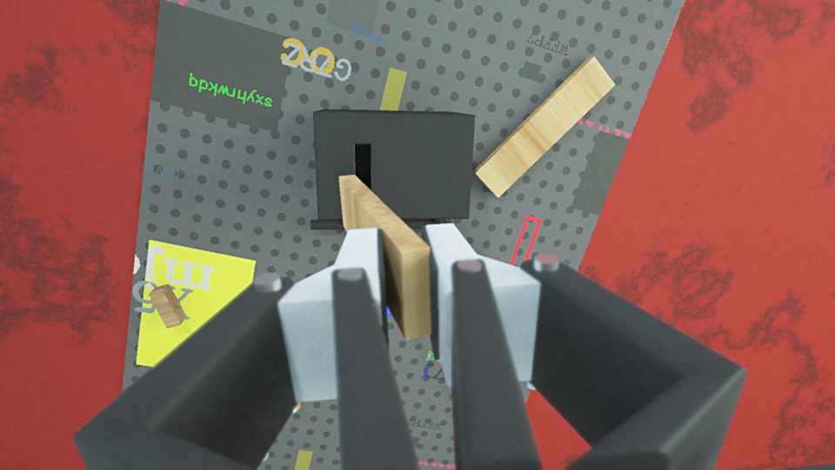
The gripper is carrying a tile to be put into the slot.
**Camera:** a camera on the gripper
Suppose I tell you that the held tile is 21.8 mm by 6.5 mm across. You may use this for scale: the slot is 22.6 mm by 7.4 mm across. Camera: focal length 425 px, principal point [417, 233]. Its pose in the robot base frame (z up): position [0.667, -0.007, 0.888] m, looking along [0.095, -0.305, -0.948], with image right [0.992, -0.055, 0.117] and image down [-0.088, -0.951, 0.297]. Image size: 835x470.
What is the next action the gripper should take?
Tilt the tile's back end 11° left, pivoting on its tip. Turn it 4° clockwise, as seen from its back end. Move the tile 6.4 mm right and 10.2 mm up in the image. Then push it straight in.
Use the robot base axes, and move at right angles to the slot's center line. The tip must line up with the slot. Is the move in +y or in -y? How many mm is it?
+y, 9.8 mm
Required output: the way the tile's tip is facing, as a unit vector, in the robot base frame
[-0.19, 0.02, -0.98]
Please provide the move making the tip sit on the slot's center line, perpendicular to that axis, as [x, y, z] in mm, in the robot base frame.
[6.9, 9.8, 0.0]
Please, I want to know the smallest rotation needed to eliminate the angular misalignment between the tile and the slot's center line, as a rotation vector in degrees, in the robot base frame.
[-1, -11, 0]
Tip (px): [348, 200]
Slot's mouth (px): [363, 169]
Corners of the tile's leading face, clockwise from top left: [338, 176], [354, 174], [358, 224], [343, 226]
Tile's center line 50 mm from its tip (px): [374, 235]
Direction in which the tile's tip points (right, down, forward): [-0.31, -0.29, 0.91]
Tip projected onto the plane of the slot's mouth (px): [350, 190]
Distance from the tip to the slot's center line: 12.0 mm
